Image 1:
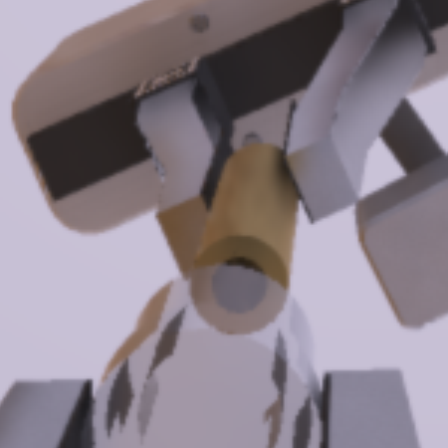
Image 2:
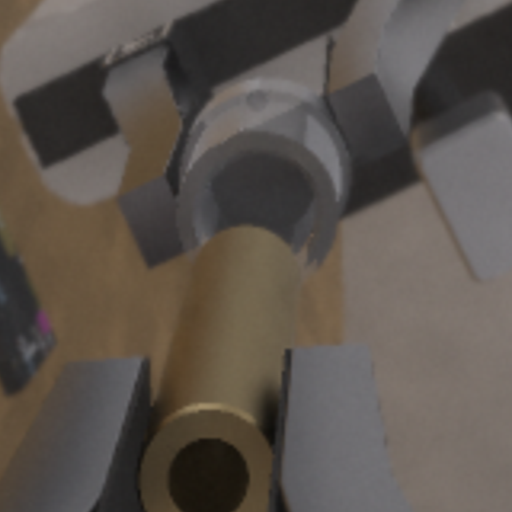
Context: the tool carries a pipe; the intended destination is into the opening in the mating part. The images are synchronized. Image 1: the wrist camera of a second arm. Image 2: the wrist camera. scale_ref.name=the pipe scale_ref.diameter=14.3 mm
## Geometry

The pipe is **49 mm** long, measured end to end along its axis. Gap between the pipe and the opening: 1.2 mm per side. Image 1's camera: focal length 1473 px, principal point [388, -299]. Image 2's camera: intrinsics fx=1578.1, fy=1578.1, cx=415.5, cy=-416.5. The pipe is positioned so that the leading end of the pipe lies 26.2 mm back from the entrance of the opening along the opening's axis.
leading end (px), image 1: [239, 285]
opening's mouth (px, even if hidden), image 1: [221, 359]
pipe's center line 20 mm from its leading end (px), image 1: [249, 238]
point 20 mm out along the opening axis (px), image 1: [234, 299]
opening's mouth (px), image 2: [257, 214]
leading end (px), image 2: [244, 282]
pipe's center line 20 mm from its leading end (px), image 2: [232, 349]
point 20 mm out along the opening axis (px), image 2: [248, 266]
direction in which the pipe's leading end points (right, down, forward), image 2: [-0.04, 0.05, 1.00]
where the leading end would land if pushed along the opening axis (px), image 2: [257, 211]
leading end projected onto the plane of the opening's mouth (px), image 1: [223, 362]
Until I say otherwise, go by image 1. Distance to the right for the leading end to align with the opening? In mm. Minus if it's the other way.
-0.2
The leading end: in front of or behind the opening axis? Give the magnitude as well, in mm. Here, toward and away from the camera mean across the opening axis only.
0.3 mm behind
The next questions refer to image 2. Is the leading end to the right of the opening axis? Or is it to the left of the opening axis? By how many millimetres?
0.1 mm left
